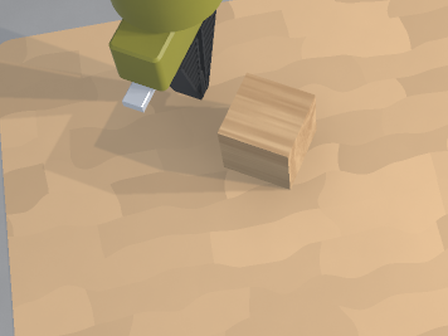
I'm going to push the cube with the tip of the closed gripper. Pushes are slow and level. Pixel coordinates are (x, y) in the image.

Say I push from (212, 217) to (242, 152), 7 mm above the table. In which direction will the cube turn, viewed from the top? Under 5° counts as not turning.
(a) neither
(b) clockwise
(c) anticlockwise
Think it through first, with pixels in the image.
In the image, it goes mostly up.
The center of mass is at (268, 131). Projected to the push's height, it's at (269, 142).
The push's line passes left of the center of mass.
Pushing up, left of the center of mass, turns it clockwise.
Answer: b
